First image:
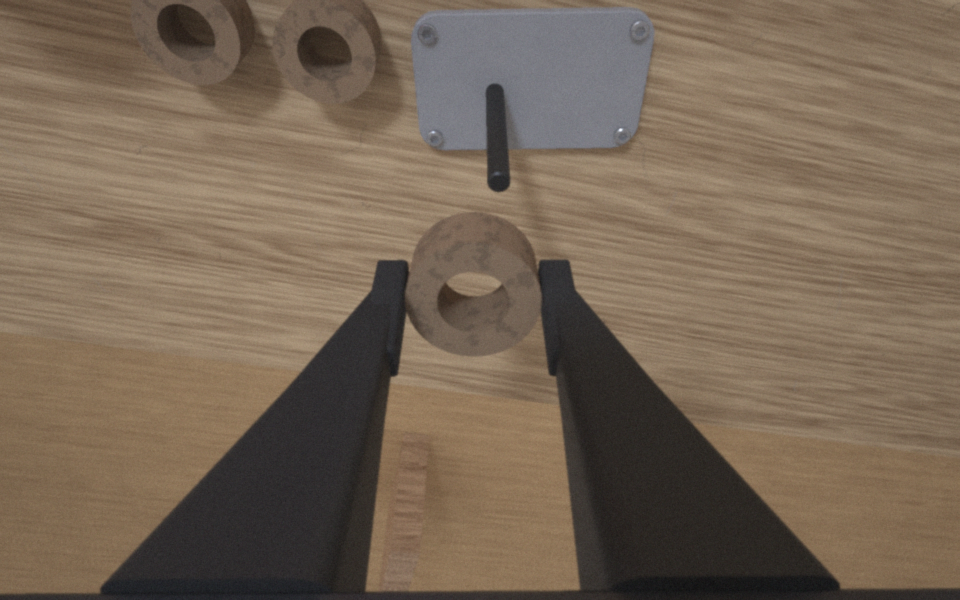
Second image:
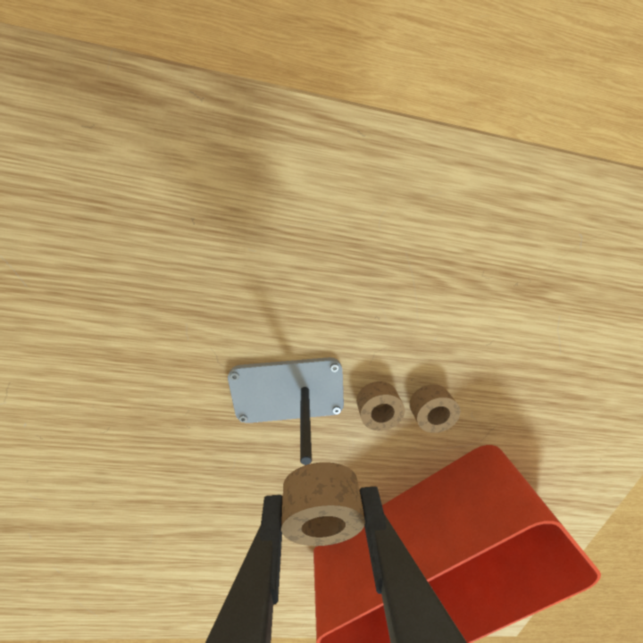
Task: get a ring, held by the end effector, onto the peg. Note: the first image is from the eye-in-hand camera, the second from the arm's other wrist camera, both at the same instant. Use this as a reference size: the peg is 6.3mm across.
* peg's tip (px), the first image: (499, 183)
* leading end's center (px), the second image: (320, 483)
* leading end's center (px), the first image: (474, 268)
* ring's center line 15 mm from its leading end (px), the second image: (323, 524)
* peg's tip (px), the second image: (306, 461)
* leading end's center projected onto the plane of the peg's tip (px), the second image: (317, 443)
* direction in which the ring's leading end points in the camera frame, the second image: [-0.08, -0.51, 0.86]

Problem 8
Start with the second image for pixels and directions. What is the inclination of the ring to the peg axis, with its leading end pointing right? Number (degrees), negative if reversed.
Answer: -1
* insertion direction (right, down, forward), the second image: [-0.06, -0.37, 0.93]
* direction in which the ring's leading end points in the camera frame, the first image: [0.01, -0.55, 0.84]
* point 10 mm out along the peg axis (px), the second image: (306, 479)
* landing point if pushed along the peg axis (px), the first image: (474, 218)
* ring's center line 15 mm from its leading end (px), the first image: (473, 301)

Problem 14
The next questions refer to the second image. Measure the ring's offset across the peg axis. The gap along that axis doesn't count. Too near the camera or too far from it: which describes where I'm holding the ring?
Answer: Too near the camera.

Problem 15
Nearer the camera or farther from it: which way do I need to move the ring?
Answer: Farther from it.

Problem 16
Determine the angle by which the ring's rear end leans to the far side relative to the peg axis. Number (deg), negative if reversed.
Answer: 9

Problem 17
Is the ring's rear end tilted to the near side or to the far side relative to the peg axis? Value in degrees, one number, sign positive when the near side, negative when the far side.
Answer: -9
